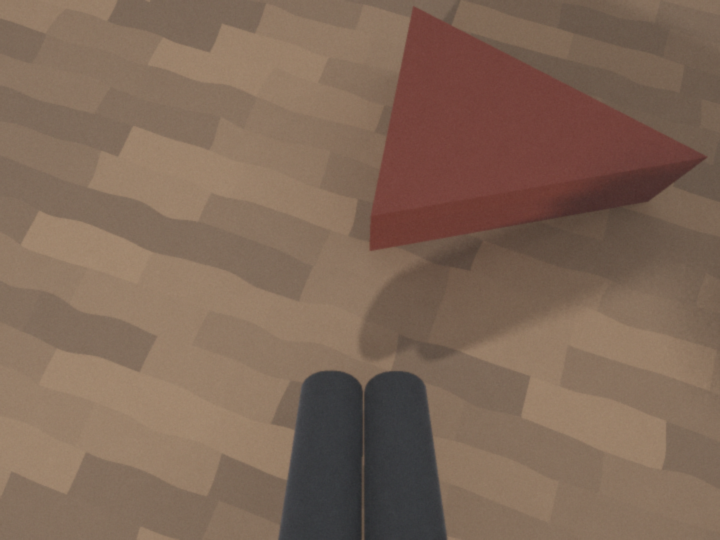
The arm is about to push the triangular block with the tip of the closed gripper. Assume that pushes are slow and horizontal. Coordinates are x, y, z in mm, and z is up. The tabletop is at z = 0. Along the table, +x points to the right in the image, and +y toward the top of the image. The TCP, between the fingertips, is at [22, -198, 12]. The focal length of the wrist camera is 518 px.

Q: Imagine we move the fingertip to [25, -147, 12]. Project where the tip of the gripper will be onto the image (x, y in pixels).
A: [373, 176]

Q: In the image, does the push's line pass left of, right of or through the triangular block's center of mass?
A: Left of it

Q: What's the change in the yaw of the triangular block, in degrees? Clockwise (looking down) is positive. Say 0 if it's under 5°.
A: 21
